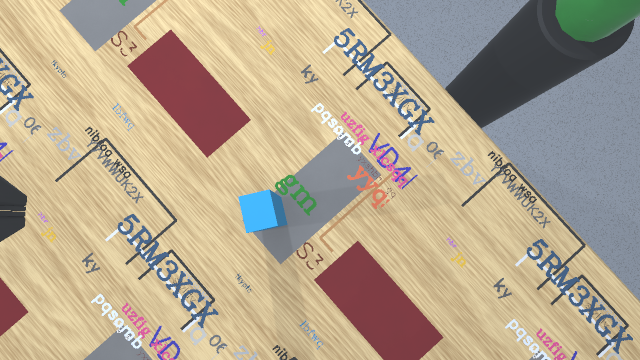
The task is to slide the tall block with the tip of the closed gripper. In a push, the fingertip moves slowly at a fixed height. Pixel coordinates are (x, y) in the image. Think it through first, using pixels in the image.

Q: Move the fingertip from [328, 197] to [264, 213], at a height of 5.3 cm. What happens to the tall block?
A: Center of mass: [266, 212]
The push is 5.3 cm up, and the edge of the base is 1.1 cm past the center of mass.
Tipping takes table friction over about 0.2, and most tables have more.
Answer: It starts to tip over.
